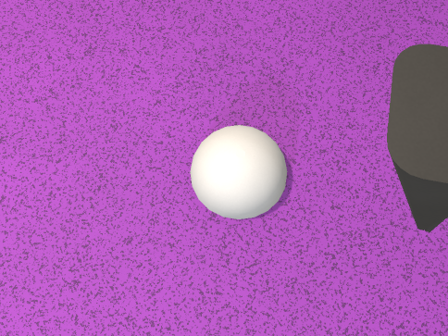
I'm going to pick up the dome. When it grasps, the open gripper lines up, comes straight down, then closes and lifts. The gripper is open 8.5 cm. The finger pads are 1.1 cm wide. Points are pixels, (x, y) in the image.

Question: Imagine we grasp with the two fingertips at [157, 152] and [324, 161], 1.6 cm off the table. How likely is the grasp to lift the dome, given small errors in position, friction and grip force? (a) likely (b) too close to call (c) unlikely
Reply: c
